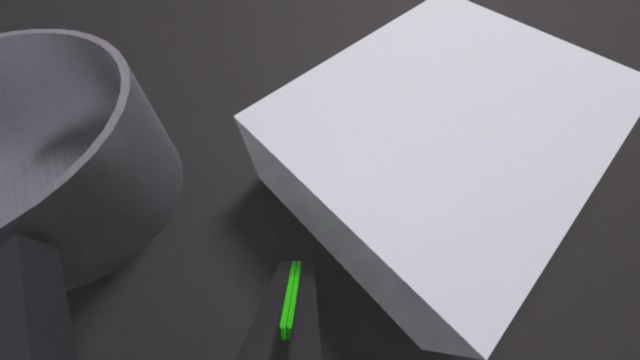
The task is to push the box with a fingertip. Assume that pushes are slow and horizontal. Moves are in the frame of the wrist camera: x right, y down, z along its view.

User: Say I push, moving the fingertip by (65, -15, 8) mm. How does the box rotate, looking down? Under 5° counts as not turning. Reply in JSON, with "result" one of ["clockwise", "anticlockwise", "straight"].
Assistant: {"result": "anticlockwise"}

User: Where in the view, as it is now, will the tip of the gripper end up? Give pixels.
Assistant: (431, 228)

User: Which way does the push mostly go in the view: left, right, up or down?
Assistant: right

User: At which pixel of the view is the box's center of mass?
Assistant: (434, 135)
